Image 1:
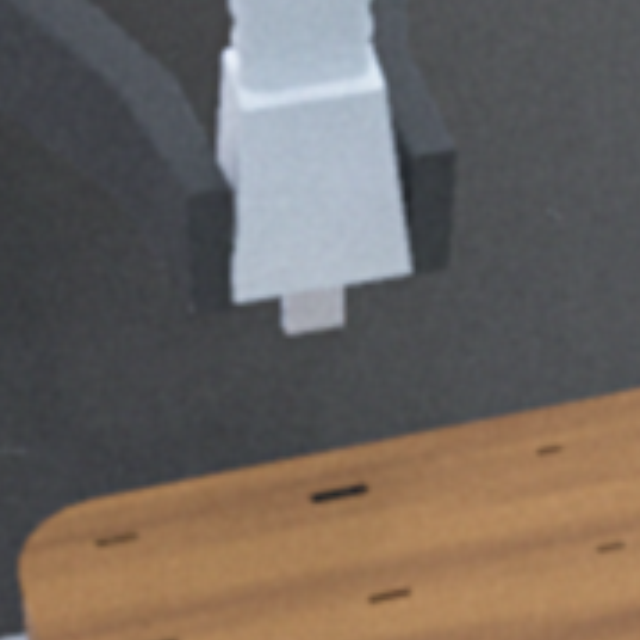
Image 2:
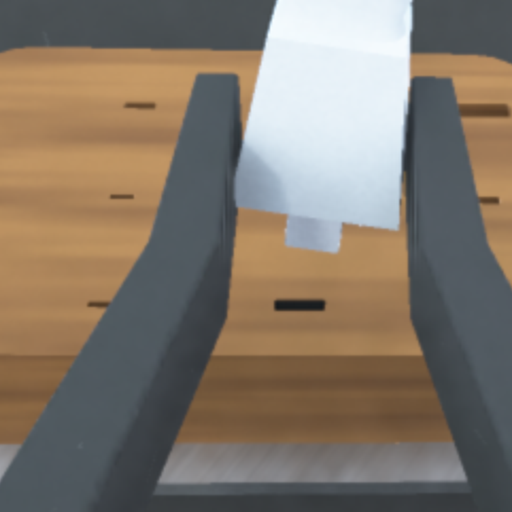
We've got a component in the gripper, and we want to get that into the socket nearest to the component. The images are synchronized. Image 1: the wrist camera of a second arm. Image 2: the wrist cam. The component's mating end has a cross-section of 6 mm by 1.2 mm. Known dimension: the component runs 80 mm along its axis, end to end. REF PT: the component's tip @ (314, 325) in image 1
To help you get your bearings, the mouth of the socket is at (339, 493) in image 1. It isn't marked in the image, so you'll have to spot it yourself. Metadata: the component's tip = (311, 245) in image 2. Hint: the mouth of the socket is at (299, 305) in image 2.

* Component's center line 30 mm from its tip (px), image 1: (304, 83)
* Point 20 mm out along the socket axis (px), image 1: (343, 342)
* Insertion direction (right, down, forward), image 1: [-0.03, 0.67, 0.74]
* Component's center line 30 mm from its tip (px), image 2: (340, 33)
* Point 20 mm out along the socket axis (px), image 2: (298, 208)
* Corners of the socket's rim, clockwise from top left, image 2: (274, 299), (325, 299), (325, 311), (273, 310)
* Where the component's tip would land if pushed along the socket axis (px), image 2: (311, 337)
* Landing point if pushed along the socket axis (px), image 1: (312, 470)
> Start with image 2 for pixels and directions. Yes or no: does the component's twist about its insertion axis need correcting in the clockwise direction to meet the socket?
No
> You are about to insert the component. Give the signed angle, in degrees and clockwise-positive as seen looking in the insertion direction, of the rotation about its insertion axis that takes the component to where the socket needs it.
-6°
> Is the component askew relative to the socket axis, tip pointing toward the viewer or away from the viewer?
Toward
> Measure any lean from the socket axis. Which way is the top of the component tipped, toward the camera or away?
away
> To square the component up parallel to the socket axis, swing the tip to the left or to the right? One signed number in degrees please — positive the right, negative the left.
5
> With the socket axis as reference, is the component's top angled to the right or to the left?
Right
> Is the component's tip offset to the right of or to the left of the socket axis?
Right
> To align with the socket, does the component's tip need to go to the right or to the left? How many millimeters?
Left, 1 mm
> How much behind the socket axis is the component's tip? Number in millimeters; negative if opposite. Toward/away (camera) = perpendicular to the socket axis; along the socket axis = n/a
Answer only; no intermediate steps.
-4
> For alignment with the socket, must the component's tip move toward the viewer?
No
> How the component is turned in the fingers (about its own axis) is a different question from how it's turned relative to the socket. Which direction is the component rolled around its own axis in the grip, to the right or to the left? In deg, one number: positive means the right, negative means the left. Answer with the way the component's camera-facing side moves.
-6
